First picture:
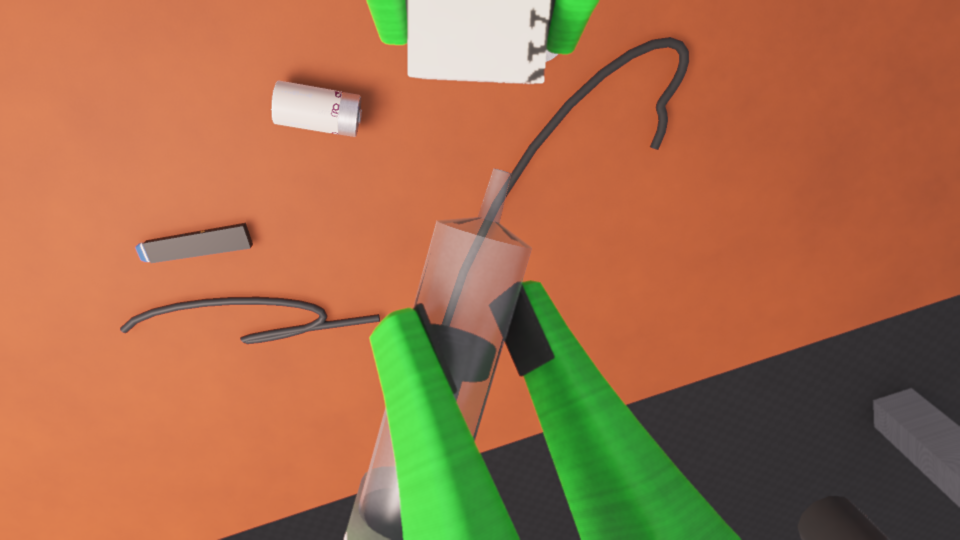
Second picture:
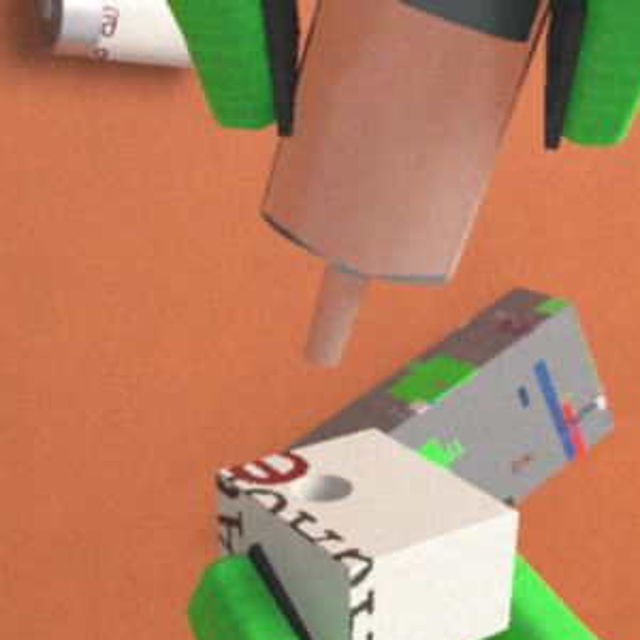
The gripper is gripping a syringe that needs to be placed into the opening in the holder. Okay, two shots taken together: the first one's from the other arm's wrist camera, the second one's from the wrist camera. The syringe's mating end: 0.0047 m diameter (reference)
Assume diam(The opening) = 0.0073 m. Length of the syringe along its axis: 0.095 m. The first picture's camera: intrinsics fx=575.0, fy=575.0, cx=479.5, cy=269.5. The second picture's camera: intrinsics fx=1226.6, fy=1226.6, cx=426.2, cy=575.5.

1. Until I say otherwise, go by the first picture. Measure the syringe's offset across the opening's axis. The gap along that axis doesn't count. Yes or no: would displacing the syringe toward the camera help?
No
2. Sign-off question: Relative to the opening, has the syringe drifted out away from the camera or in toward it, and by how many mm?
In toward the camera, 3.0 mm
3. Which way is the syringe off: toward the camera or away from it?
Toward the camera, 3.0 mm.
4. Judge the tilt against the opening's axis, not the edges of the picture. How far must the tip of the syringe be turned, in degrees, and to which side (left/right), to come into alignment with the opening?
13 degrees, left
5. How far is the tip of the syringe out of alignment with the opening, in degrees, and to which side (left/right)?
13 degrees, right
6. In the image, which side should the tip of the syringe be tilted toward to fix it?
Left
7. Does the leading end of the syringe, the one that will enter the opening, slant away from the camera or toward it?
away
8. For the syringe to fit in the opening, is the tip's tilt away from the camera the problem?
Yes
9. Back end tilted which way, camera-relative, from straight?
Toward the camera.
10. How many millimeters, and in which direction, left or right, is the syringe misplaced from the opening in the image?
2.5 mm, right
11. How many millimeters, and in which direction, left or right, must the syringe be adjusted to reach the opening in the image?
2.5 mm, left
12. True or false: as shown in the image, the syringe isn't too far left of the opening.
True
